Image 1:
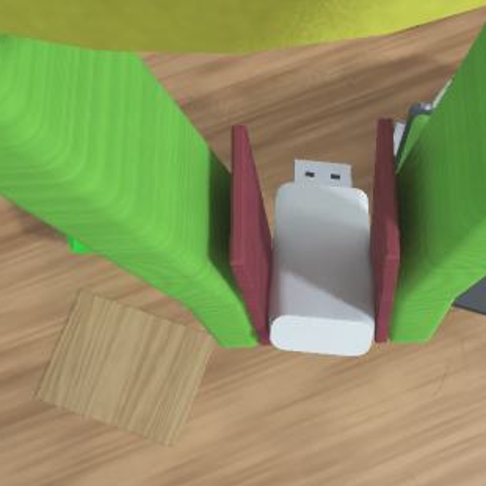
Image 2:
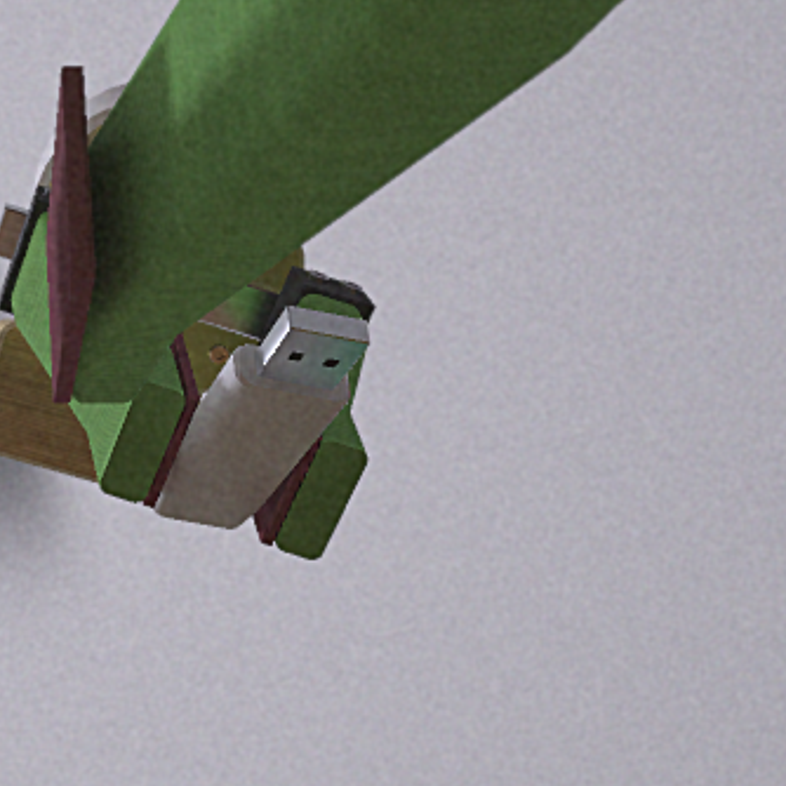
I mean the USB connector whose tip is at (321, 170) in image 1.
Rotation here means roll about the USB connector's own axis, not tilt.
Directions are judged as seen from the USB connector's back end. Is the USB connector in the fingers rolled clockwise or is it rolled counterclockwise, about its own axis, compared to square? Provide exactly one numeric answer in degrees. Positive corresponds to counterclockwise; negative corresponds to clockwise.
-9
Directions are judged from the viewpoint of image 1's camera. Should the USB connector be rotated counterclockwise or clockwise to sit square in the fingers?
counterclockwise
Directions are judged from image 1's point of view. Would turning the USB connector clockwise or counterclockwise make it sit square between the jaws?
counterclockwise
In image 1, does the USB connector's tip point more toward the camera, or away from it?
away
